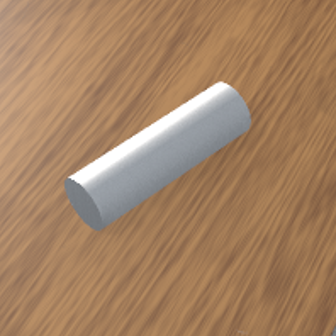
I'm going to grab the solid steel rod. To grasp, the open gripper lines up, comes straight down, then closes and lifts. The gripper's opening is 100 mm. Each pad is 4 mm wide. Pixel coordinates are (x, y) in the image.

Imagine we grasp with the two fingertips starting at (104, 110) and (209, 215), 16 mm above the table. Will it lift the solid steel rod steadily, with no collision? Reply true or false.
true
